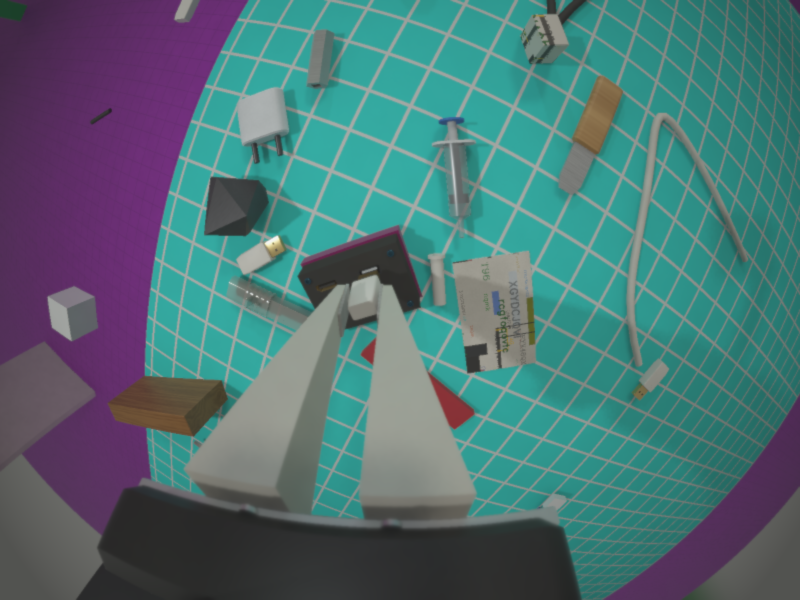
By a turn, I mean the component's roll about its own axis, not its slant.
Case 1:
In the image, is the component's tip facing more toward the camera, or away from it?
away

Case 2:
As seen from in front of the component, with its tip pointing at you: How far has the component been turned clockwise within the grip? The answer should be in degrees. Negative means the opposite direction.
20
